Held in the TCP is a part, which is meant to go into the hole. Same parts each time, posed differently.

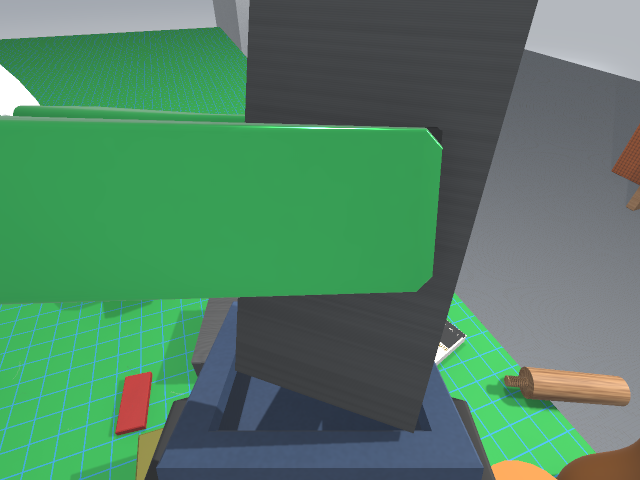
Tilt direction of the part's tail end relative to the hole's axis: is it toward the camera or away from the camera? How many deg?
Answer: toward, 1 degree
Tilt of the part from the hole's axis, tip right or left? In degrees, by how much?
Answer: left, 7 degrees
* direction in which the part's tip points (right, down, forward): [-0.12, 0.93, 0.35]

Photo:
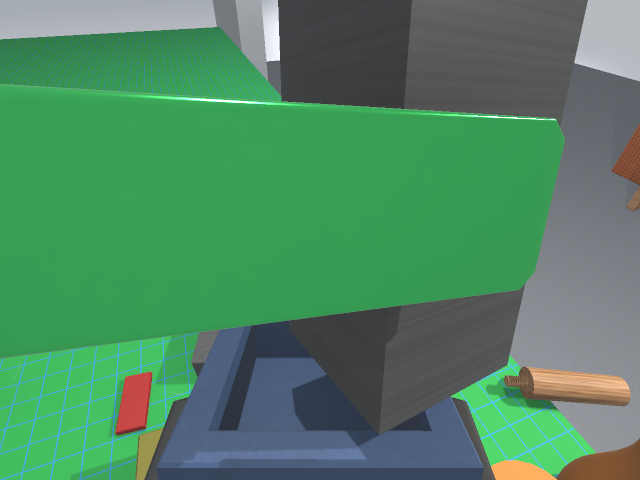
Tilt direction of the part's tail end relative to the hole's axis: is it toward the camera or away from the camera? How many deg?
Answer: 0 degrees
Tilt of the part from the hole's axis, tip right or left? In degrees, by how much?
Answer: 0 degrees
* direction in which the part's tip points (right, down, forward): [0.00, 0.94, 0.34]

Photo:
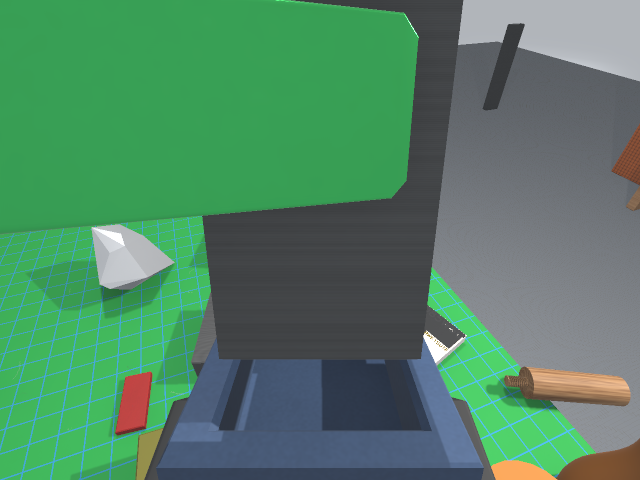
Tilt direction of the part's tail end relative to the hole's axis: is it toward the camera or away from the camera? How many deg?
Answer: 0 degrees
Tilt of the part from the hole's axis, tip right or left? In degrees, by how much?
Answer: 0 degrees
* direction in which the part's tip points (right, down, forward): [0.00, 0.94, 0.34]

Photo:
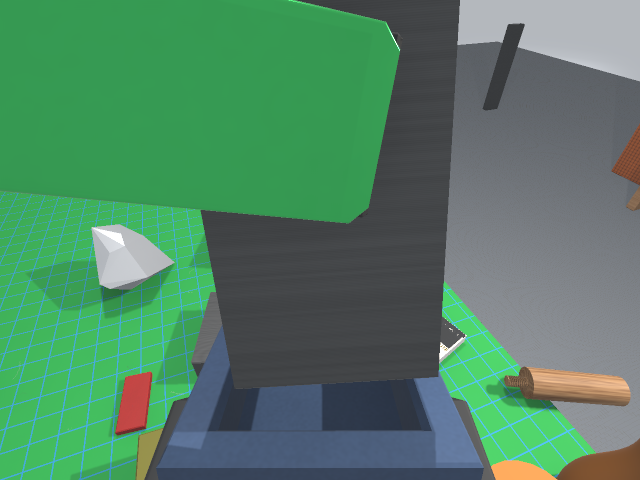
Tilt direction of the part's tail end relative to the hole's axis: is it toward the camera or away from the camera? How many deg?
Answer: 0 degrees
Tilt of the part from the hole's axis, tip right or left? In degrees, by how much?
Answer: right, 4 degrees
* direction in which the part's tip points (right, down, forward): [0.07, 0.94, 0.34]

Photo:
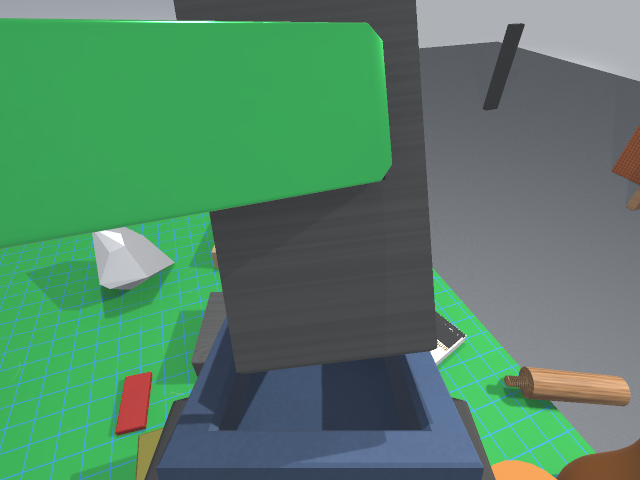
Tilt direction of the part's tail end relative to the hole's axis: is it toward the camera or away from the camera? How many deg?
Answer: away, 10 degrees
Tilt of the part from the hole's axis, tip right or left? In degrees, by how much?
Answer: right, 7 degrees
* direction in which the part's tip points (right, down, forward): [0.11, 0.98, 0.17]

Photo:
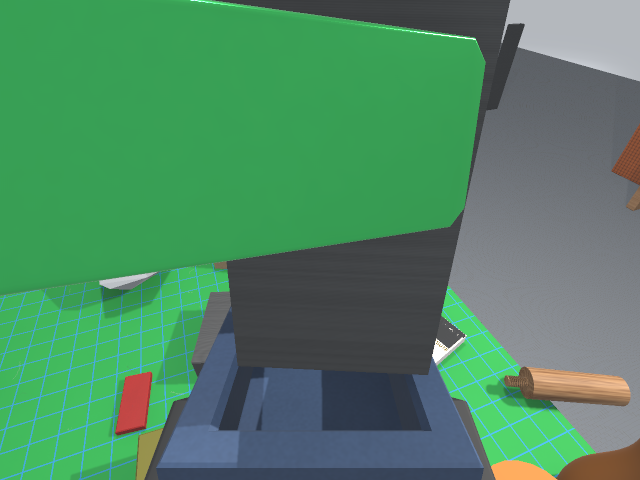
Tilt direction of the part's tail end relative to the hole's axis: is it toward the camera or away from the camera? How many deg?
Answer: toward, 6 degrees
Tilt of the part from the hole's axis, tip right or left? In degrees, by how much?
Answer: left, 2 degrees
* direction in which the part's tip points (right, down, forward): [-0.02, 0.90, 0.44]

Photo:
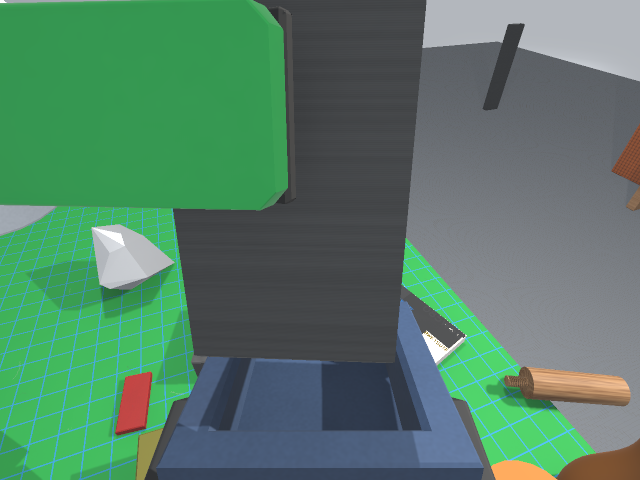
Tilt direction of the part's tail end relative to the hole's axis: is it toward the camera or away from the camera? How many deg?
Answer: 0 degrees
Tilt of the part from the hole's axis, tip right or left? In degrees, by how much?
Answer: 0 degrees
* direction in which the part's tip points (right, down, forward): [0.00, 0.94, 0.34]

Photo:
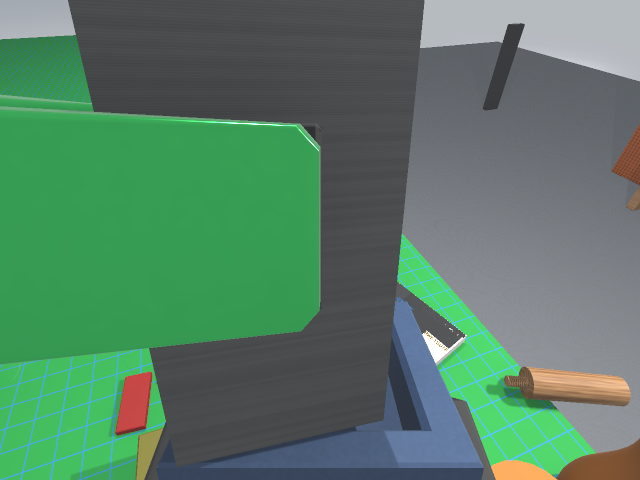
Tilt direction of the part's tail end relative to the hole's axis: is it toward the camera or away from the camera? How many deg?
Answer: toward, 3 degrees
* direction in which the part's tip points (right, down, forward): [0.00, 0.92, 0.39]
